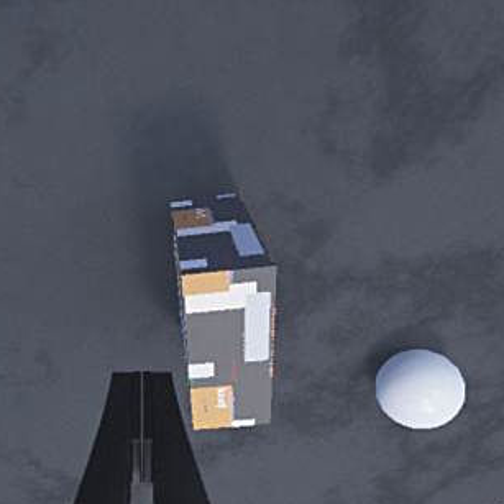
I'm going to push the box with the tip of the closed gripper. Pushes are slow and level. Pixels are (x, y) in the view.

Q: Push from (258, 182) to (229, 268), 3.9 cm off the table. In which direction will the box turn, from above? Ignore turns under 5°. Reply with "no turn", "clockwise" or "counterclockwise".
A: no turn
